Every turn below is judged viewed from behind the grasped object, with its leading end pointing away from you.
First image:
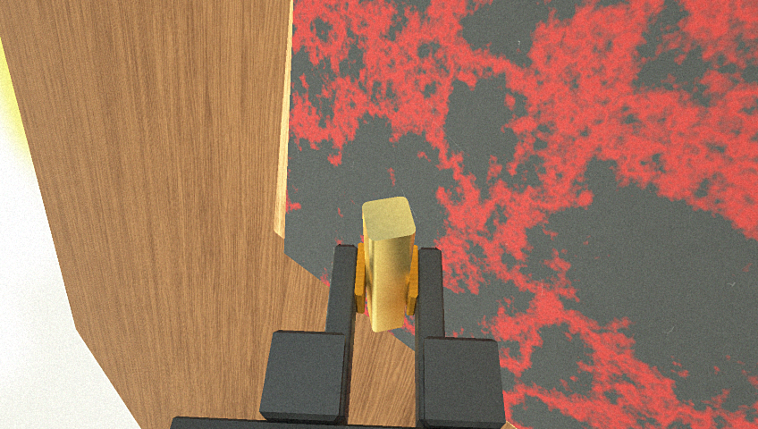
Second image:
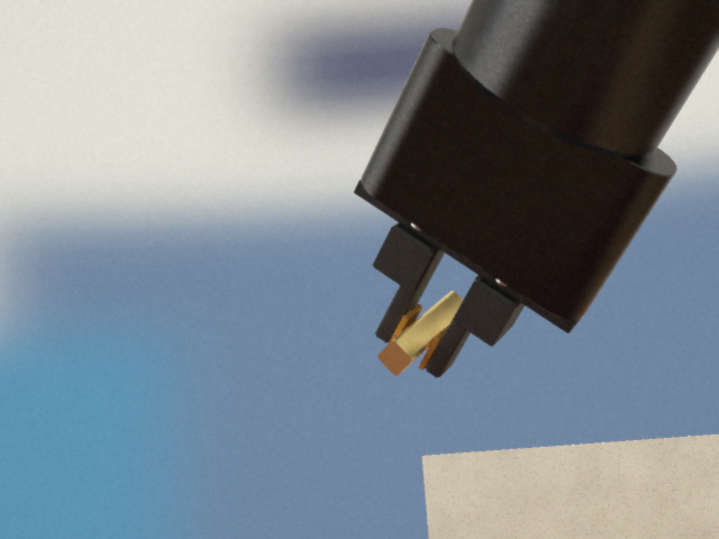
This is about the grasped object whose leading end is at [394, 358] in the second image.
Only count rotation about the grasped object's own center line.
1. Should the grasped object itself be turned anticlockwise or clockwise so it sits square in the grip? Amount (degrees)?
Clockwise, 14°
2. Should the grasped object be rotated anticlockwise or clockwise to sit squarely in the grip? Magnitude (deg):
Clockwise, 14°
